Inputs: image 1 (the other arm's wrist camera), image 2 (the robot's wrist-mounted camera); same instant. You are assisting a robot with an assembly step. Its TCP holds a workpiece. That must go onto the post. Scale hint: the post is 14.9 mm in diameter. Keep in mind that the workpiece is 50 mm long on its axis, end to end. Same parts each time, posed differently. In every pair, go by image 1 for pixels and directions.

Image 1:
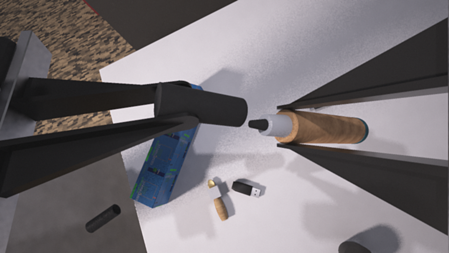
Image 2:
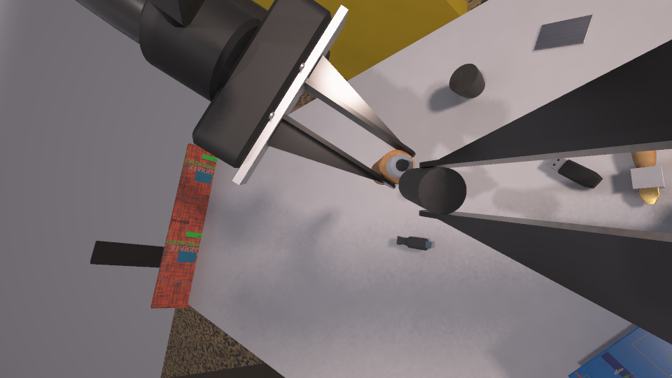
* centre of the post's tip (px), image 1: (250, 123)

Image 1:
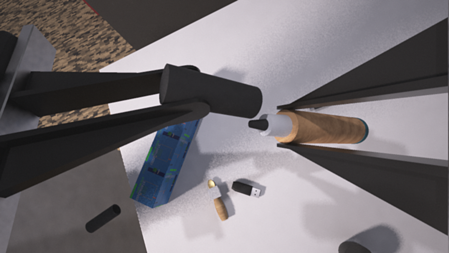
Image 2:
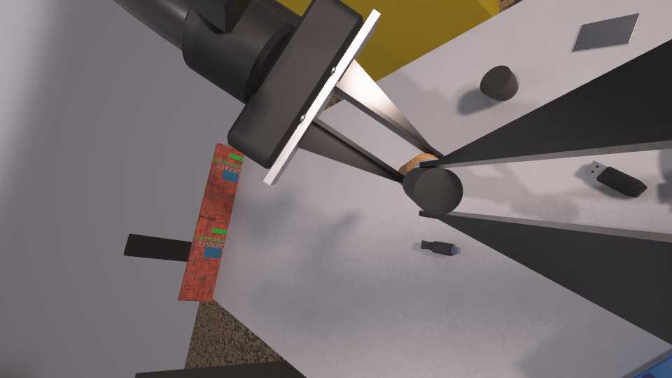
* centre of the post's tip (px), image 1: (250, 123)

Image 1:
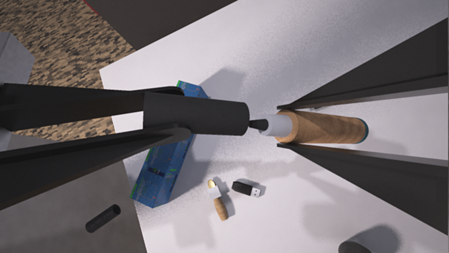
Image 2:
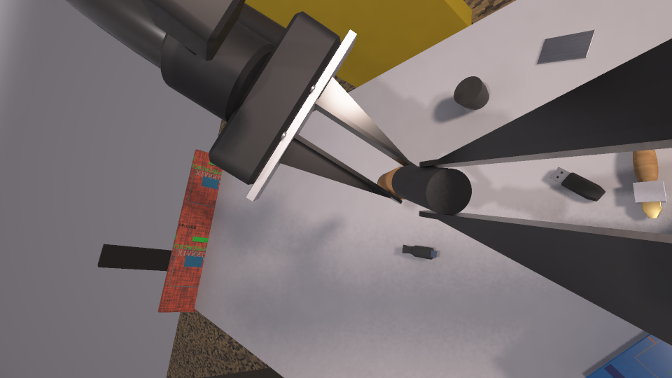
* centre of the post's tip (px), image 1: (250, 123)

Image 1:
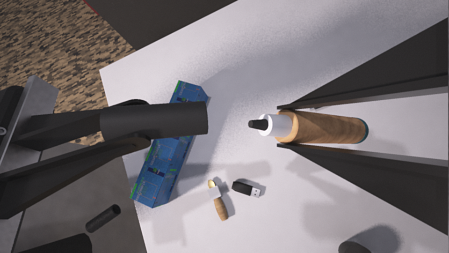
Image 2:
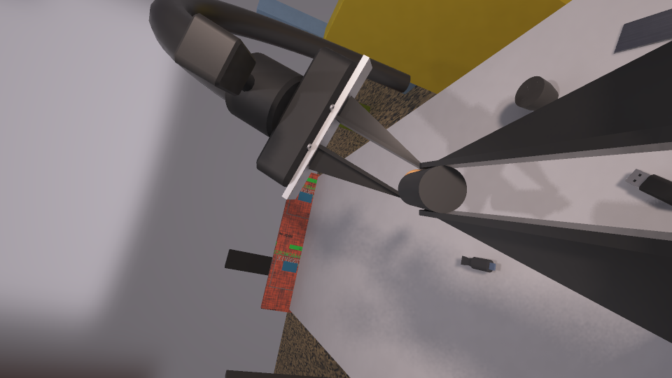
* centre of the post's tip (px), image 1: (250, 123)

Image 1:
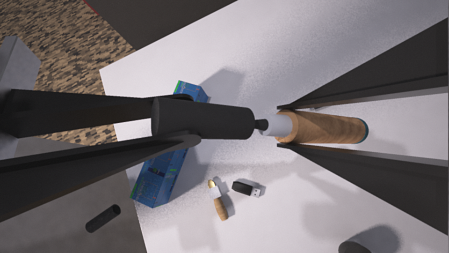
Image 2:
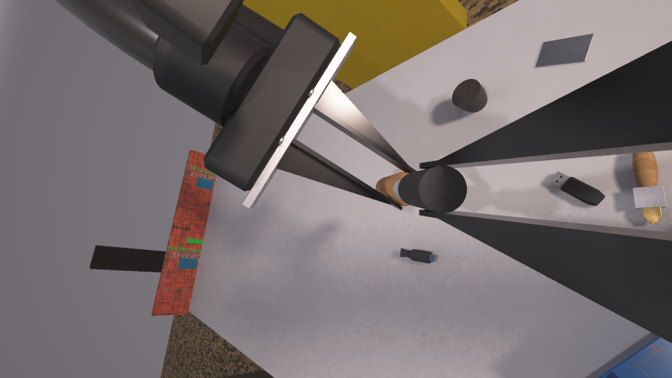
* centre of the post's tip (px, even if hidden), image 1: (250, 123)

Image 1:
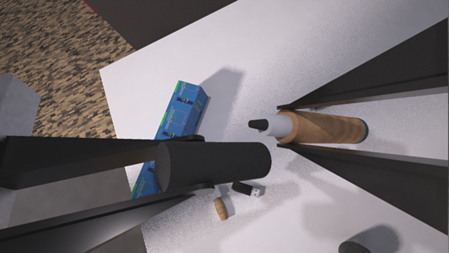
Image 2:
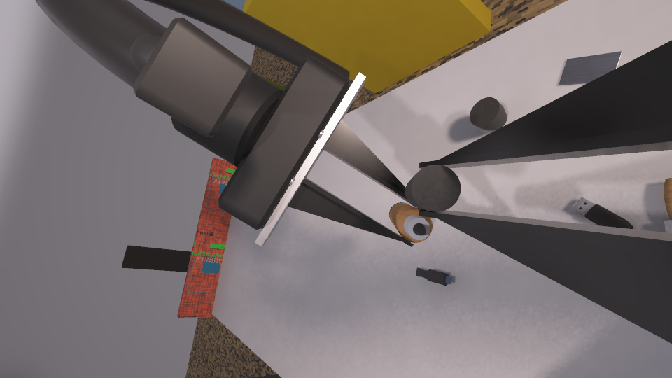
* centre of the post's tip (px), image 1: (250, 123)
